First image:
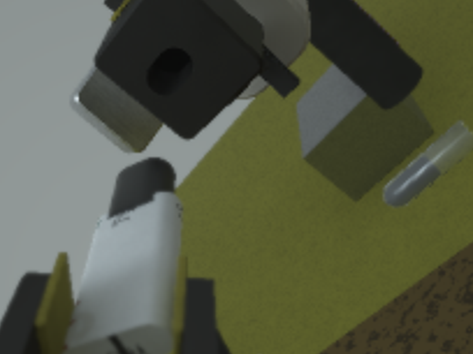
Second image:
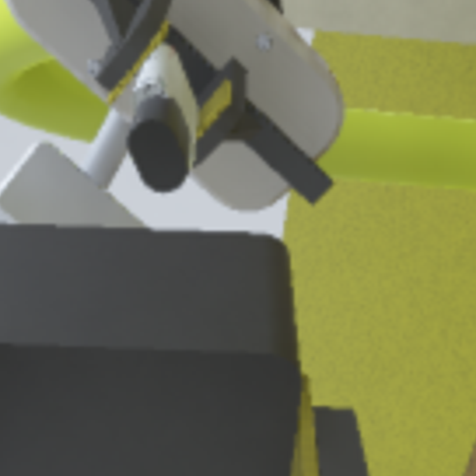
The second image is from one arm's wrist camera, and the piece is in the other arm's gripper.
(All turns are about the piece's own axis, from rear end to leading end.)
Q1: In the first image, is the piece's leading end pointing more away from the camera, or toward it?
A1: Away
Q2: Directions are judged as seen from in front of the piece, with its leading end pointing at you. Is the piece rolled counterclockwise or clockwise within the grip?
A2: Clockwise
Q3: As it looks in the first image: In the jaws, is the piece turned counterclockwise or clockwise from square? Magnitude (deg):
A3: Counterclockwise, 25.9°
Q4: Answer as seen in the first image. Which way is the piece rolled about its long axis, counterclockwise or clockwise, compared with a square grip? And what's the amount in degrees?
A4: Counterclockwise, 25.9°
